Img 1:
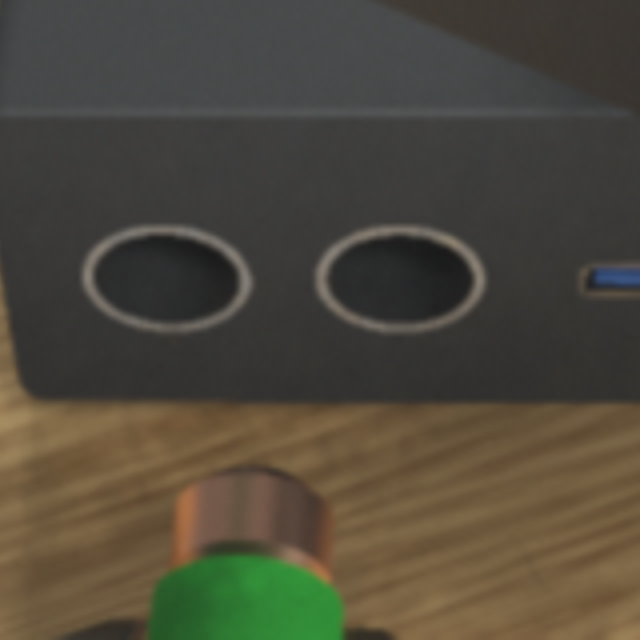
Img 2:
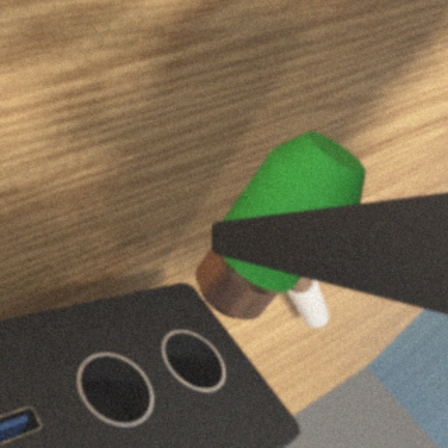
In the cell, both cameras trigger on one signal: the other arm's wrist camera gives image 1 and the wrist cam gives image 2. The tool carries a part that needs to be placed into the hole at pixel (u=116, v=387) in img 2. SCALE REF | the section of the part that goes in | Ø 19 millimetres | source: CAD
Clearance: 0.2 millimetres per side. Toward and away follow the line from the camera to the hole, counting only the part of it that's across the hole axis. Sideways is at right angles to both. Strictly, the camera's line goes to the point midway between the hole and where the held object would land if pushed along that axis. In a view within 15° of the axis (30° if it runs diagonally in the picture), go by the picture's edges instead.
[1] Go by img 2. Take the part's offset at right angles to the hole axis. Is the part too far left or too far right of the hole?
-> right

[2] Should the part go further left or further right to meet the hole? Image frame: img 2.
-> left

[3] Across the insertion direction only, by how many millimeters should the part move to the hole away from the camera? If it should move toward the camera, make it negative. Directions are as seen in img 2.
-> -15.3 mm

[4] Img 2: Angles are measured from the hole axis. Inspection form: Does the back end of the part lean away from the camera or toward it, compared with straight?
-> The back end leans 2° away from the camera.

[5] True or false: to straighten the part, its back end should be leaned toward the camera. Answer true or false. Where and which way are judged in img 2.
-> true
